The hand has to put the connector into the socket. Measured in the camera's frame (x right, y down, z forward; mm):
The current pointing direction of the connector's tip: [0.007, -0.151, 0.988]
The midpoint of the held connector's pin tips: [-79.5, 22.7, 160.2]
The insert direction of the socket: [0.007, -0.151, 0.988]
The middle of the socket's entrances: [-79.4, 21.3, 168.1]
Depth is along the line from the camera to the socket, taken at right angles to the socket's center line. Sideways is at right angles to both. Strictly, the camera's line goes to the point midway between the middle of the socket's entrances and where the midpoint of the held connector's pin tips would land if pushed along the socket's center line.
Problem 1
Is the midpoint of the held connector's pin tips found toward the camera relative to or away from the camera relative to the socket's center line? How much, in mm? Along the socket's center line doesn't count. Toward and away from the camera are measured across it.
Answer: away, 0.2 mm
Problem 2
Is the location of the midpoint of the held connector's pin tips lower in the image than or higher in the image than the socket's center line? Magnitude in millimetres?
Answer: lower, 0.2 mm
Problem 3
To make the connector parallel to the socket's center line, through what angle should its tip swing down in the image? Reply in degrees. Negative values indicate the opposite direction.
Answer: 0.0
